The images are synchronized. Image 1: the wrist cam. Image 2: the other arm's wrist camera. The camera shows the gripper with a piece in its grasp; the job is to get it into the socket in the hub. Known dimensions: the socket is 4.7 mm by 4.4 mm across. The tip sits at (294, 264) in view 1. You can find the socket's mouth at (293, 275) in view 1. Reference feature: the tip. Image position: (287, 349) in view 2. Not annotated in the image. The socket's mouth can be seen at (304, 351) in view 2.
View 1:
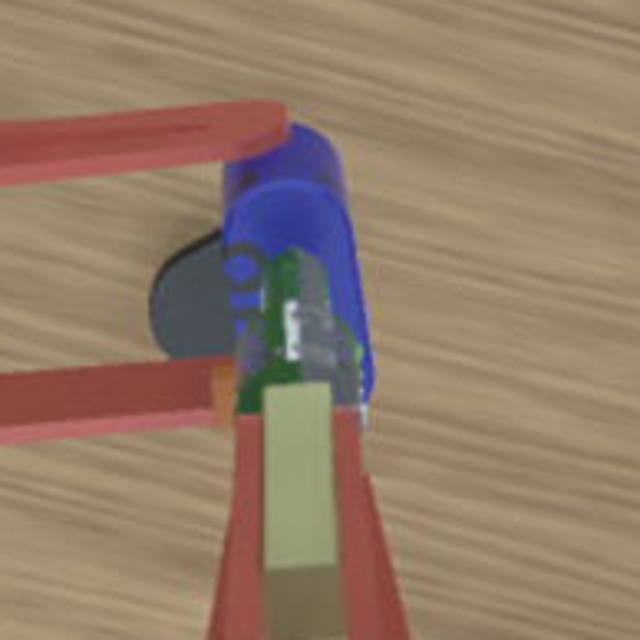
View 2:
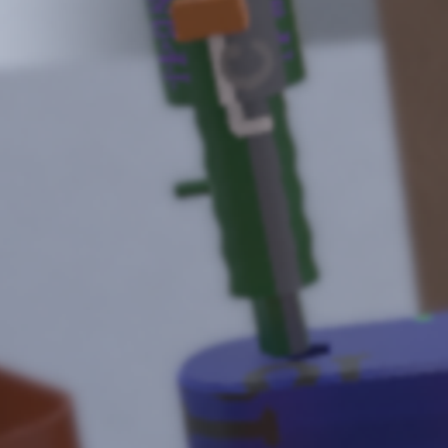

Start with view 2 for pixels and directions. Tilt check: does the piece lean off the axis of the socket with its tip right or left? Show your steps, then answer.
Tip at (287, 349)
20 mm back along its center line: (240, 110)
If it were straight, that would be at (254, 107)
The difference has a component of 13.9 px left
At about 12.79 px/mm, that's 13.9 / 12.79 = 1.1 mm
Its rear end leans asin(1.1 / 20) = 3° that way, so its tip points right
Answer: Right
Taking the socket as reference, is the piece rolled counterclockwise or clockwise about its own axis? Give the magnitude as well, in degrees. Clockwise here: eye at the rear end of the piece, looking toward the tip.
3 degrees clockwise
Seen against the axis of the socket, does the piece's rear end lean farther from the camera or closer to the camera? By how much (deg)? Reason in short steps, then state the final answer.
If it were straight, the piece would be seen about 72° from end-on
It's seen about 72° from end-on
Its rear end leans 72 - 72 = 0°
Answer: 0 degrees
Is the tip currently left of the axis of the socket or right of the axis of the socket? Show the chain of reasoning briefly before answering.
Tip at (287, 349), socket at (304, 351)
Gap along the axis ≈ 0.3 mm
Pushed straight in, it lands at (287, 352)
Its miss has a component of 17.0 px left
Scale that way ≈ 12.37 px/mm
Offset = 17.0 / 12.37 = 1.4 mm
Answer: Left
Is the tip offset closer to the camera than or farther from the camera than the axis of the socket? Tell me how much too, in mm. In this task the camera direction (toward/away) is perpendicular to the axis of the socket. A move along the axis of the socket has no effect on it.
0.3 mm farther
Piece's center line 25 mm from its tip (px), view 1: (297, 373)
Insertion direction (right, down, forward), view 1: [0.02, -0.42, 0.91]
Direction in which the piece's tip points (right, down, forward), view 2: [0.18, 0.94, 0.28]
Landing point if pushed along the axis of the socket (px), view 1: (293, 263)
